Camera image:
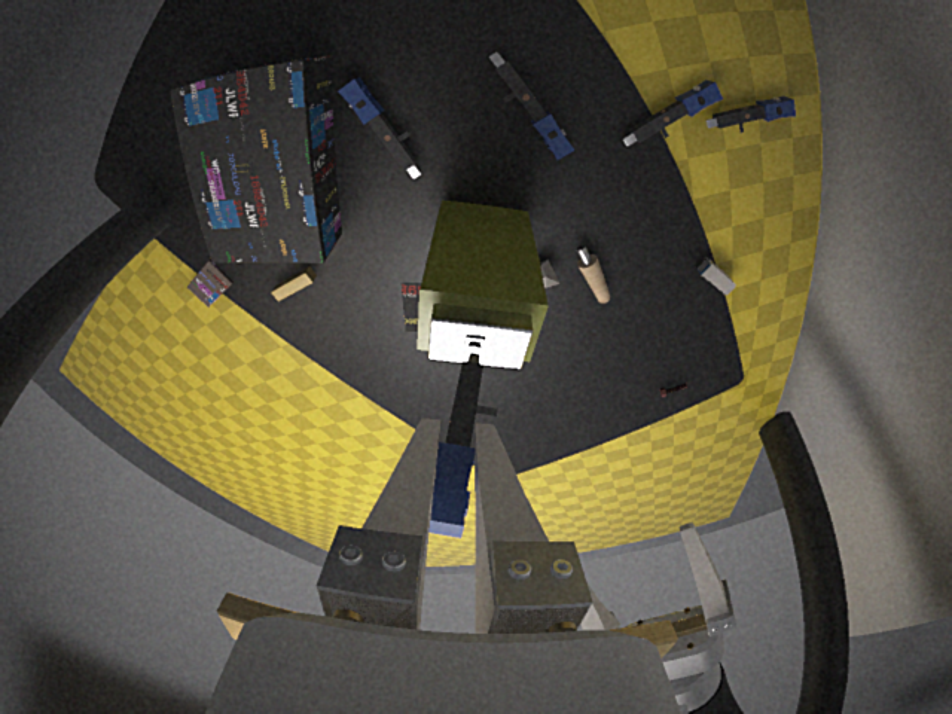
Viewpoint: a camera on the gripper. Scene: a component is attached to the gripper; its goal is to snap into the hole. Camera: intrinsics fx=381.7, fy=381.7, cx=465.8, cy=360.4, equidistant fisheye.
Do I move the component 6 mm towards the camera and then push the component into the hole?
No. That move goes the wrong way. Swing the component's rear end 5.9° right, pivoting on its tip. Shift the component 6 mm away from the camera. Then slide it straight in.
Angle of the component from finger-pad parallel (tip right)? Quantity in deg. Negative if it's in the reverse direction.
+6.0
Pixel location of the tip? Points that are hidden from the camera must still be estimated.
(474, 354)
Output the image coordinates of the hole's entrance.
(474, 344)
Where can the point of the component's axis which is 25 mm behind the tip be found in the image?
(466, 398)
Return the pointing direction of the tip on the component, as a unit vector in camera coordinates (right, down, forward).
[0.14, -0.71, 0.69]
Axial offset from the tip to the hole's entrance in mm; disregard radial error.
13 mm
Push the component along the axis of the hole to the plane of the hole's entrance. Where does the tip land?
(475, 334)
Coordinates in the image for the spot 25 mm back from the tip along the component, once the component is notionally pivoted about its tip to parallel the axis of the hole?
(473, 399)
